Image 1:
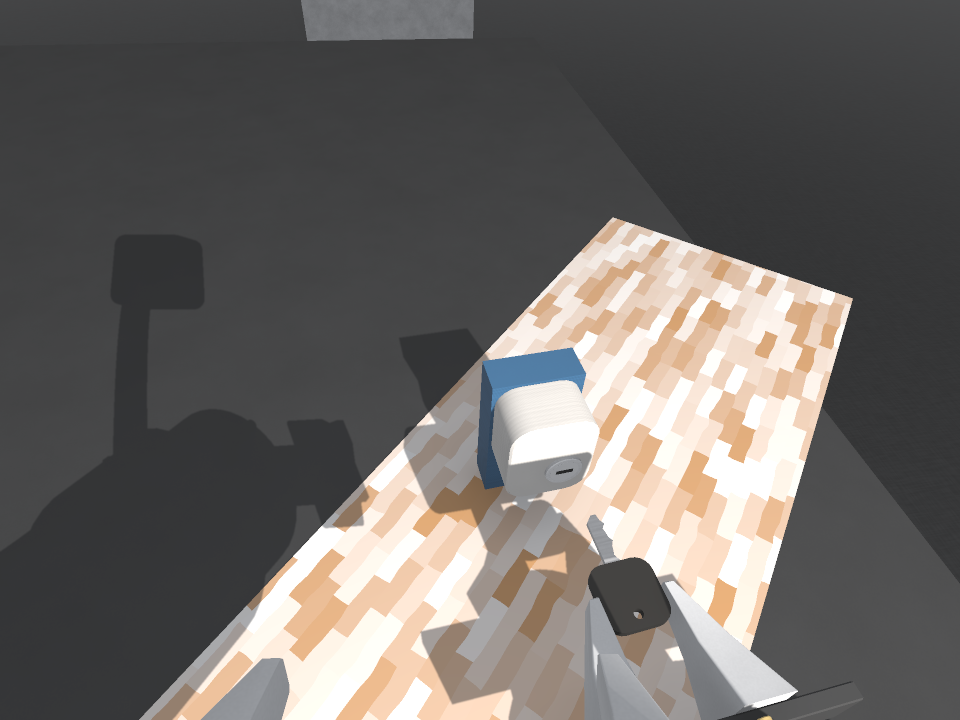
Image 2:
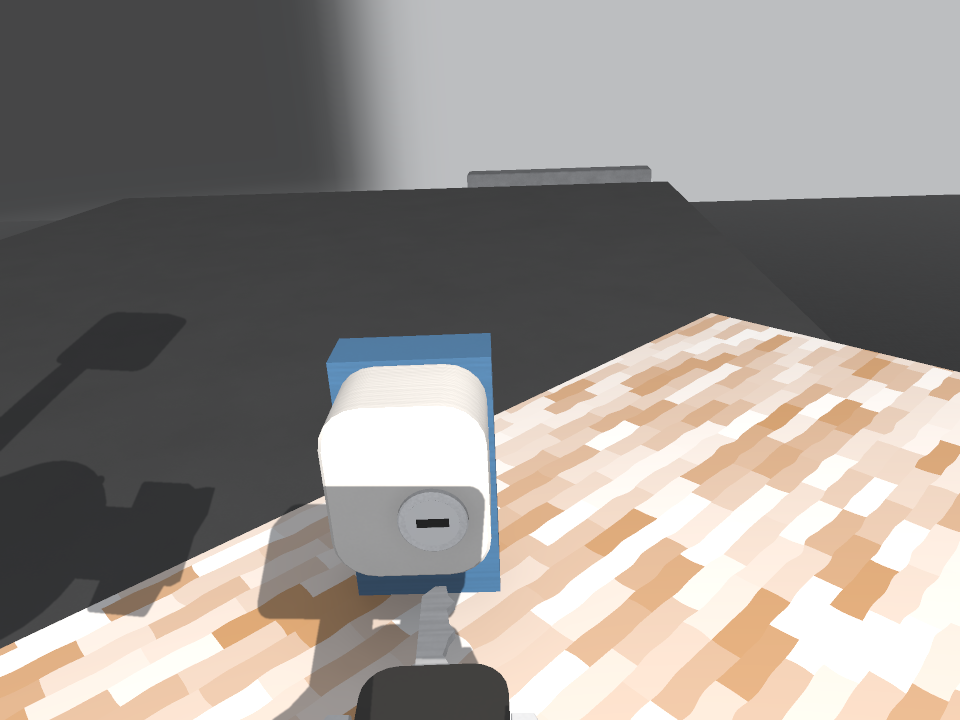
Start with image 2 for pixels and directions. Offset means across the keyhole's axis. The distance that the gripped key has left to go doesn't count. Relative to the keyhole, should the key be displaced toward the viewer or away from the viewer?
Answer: Away from the viewer
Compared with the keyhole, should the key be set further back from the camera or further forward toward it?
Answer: Further back
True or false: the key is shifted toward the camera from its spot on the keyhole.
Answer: True
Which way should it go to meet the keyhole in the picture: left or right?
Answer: Left
